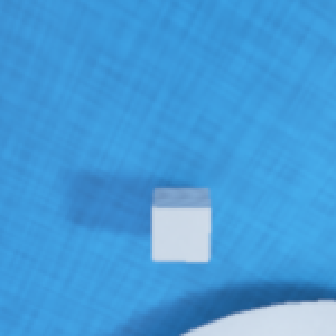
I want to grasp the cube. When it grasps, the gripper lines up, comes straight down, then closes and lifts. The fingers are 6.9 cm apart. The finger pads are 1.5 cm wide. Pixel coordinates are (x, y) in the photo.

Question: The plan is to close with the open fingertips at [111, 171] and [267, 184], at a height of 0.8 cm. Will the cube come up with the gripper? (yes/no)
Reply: no
